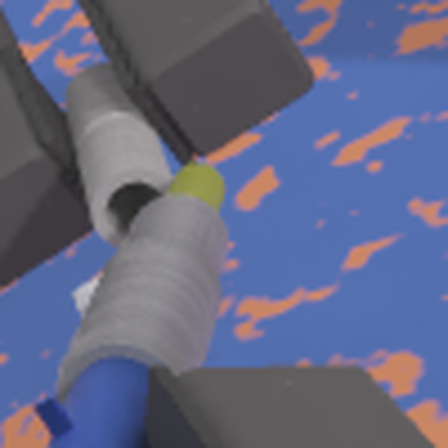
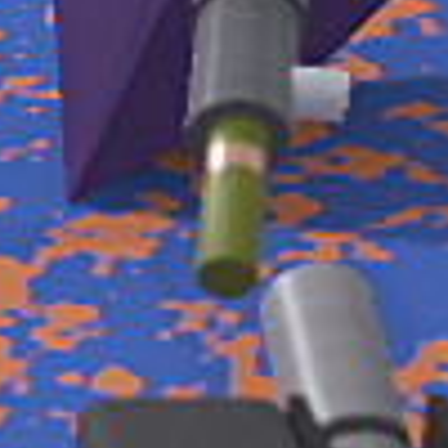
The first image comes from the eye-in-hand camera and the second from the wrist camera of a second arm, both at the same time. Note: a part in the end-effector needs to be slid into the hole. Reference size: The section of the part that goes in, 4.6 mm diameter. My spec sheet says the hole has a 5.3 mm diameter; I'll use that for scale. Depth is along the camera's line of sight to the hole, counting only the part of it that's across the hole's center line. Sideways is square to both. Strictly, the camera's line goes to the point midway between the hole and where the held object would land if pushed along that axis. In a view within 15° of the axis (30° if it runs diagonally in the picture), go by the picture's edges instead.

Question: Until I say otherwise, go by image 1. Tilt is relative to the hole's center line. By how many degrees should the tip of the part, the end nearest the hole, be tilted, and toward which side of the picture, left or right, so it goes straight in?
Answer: 12° to the left

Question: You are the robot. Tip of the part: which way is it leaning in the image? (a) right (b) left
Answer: a

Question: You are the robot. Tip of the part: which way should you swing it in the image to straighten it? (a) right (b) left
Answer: b

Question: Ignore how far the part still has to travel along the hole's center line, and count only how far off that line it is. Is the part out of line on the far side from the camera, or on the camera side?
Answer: On the camera side, 1.3 mm.

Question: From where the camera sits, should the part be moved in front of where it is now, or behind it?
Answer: behind

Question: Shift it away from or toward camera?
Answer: Away

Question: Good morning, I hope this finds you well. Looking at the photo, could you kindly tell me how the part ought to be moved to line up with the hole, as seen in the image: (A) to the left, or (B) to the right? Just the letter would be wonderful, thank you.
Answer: A
